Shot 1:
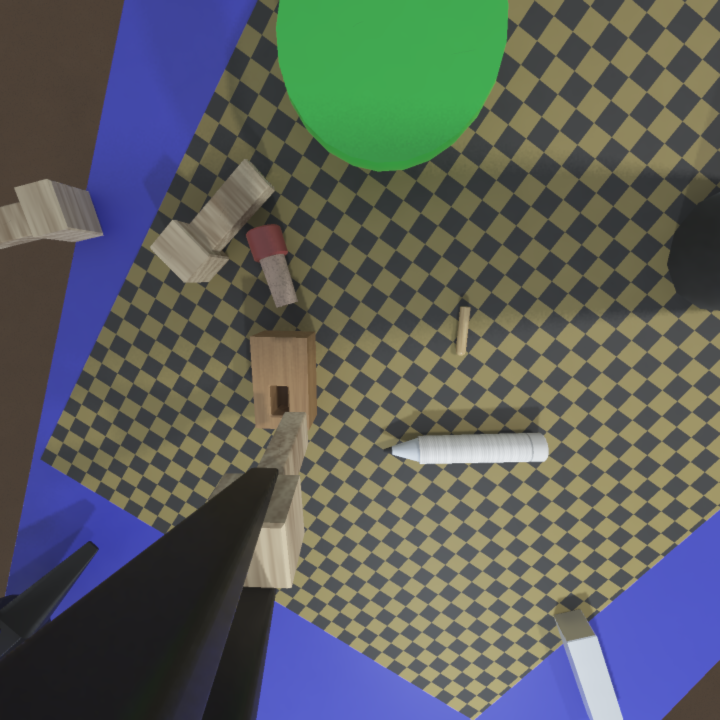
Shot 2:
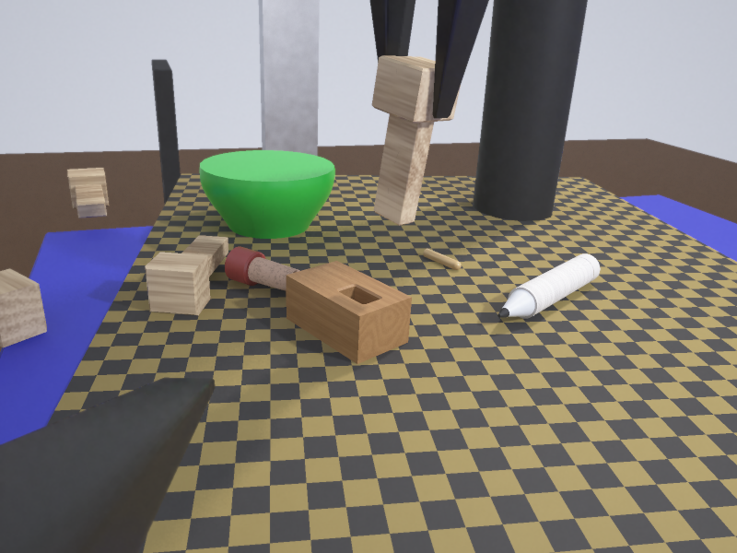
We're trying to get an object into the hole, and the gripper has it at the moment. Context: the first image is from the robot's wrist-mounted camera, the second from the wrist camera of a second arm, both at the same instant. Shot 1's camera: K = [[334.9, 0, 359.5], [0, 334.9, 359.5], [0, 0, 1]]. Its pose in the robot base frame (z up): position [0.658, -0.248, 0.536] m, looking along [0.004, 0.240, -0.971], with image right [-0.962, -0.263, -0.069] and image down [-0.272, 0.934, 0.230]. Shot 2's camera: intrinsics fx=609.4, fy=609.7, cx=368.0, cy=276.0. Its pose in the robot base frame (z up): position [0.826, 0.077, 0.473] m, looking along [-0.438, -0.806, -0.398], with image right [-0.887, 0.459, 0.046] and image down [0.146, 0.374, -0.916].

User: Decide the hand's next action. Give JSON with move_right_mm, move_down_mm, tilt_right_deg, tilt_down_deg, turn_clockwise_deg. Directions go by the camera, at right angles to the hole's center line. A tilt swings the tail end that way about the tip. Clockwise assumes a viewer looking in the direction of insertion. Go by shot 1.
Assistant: {"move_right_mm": -20.3, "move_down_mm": -0.3, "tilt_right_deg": -2, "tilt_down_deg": -7, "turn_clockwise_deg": 1}
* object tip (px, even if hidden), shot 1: (297, 427)
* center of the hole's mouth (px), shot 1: (278, 401)
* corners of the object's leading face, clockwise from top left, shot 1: (286, 412), (304, 412), (306, 442), (289, 441)
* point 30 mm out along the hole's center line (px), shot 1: (261, 421)
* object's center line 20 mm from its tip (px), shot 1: (287, 451)
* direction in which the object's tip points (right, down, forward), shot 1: [0.04, -0.35, 0.94]
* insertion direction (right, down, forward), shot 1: [0.07, -0.23, 0.97]
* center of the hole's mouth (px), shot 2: (359, 293)
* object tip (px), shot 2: (393, 217)
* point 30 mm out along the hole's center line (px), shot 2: (361, 236)
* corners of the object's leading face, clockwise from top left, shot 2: (375, 212), (388, 209), (412, 222), (399, 225)
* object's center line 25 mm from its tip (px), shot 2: (402, 168)
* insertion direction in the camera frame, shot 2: [-0.05, 0.92, 0.40]
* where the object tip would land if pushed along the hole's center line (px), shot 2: (389, 283)
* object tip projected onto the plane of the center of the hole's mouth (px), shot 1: (311, 402)
